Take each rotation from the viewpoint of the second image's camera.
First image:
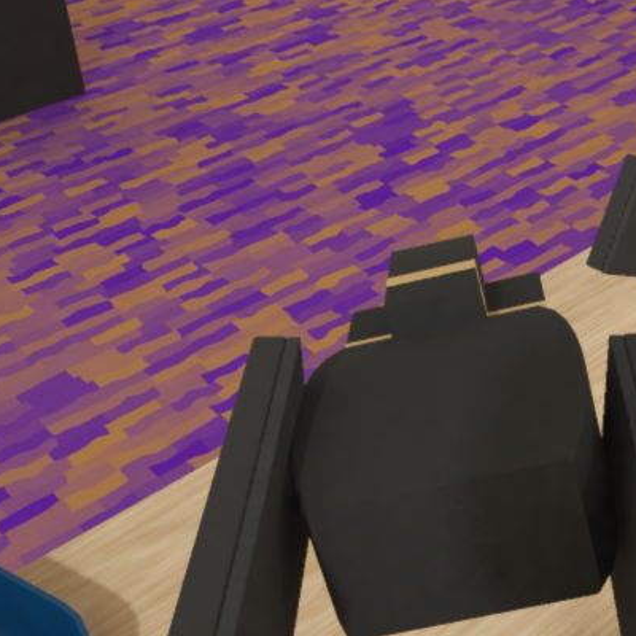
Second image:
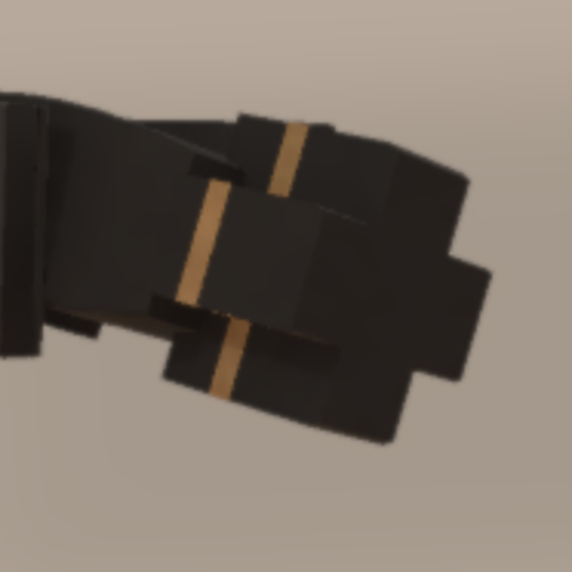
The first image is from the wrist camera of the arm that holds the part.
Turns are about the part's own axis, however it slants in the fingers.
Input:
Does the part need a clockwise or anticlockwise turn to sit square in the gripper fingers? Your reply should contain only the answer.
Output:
anticlockwise

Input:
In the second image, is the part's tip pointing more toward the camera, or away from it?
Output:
toward
